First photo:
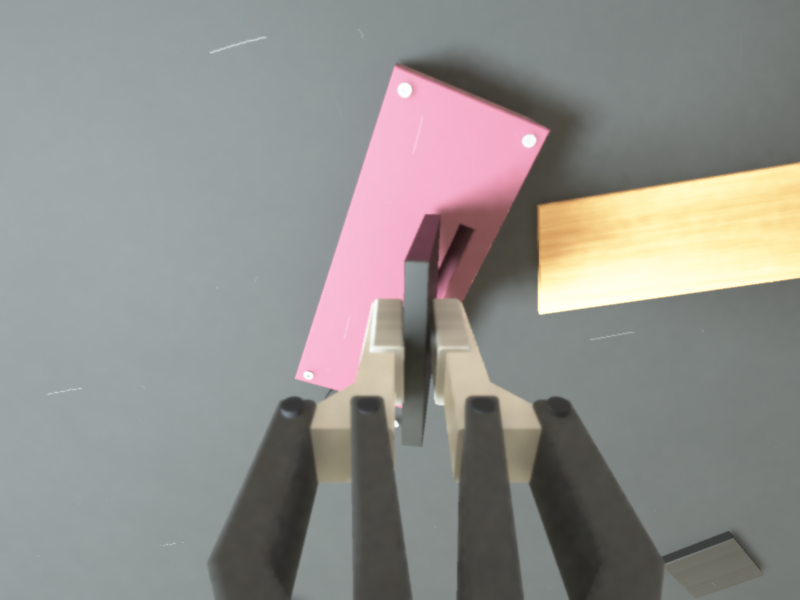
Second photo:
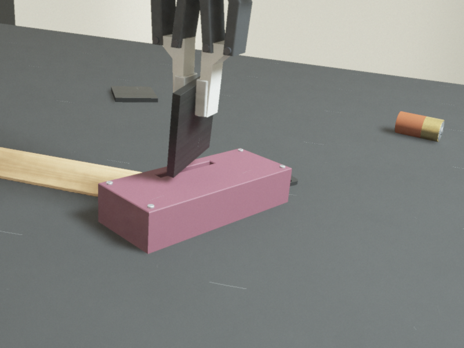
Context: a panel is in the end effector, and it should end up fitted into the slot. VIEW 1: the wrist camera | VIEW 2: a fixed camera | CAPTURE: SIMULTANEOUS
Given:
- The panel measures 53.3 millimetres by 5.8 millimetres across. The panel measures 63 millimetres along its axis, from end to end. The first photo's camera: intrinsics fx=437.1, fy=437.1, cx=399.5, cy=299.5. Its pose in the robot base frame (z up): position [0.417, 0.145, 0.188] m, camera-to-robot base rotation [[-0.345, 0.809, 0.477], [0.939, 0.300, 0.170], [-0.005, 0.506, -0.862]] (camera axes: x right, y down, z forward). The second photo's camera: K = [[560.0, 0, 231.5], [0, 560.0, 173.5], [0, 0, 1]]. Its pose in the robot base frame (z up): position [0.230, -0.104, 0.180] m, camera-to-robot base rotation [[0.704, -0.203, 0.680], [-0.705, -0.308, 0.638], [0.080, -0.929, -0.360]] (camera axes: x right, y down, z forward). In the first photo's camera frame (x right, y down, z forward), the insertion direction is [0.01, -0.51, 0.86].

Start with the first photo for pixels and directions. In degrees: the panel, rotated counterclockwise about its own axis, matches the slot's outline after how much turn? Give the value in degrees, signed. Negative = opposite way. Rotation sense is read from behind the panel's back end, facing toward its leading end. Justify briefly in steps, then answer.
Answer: Across its leading end, its midline runs from (422,282) to (437,283)
Matched to the slot, that would run from (423,279) to (437,285)
So it's rolled about 20° counterclockwise
Answer: -20
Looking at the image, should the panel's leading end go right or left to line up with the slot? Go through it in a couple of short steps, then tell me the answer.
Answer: Leading end at (430,282), slot at (440,284)
Gap along the axis ≈ 9.1 mm
Pushed straight in, it lands at (429,272)
Its miss has a component of 9.3 px left
Scale that way ≈ 2.45 px/mm
Offset = 9.3 / 2.45 = 3.8 mm
Answer: Right
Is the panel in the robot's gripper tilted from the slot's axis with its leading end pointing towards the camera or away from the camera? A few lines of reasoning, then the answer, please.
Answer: Leading end at (430,282)
50 mm back along its center line: (418,339)
If it were straight, that would be at (439,364)
The difference has a component of 24.9 px towards the camera
At about 2.8 px/mm, that's 24.9 / 2.8 = 8.9 mm
Its back end leans asin(8.9 / 50) = 10° that way, so its leading end points away from the camera
Answer: Away
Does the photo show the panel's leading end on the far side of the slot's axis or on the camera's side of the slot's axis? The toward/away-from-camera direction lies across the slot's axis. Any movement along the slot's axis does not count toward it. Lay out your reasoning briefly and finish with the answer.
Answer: The first photo: leading end at (430,282), slot at (440,284)
The second photo: leading end at (188,160), slot at (186,168)
Let g be the gap along the axis, d the offset away from the first photo's camera, and s the offset to the right in the first photo
s ≈ -3.8 mm
In the first photo it looks -1.4 mm out along the axis: 0.48 g + 0.88 d + 0.02 s = -1.4
In the second photo it looks 5.9 mm out along the axis: 0.93 g + 0.34 d + 0.12 s = 5.9
Solving: g = 9.2 mm, d = -6.5 mm
Answer: Camera's side
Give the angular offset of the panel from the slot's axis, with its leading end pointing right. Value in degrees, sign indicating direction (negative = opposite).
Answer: 6
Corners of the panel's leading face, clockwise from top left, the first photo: (425,213), (440,214), (435,344), (420,343)
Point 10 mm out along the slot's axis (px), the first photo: (442,296)
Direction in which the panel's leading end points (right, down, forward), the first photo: [0.13, -0.36, 0.92]
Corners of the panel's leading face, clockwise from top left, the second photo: (166,175), (202,145), (209,147), (173,178)
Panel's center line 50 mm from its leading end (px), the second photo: (195,98)
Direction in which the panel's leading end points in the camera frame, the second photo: [-0.13, 0.83, 0.54]
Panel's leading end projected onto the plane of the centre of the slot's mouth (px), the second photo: (188,172)
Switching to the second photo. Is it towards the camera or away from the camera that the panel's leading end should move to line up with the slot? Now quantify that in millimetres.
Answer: Away, 7.3 mm
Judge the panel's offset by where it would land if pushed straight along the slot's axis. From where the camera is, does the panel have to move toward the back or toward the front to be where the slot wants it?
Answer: back
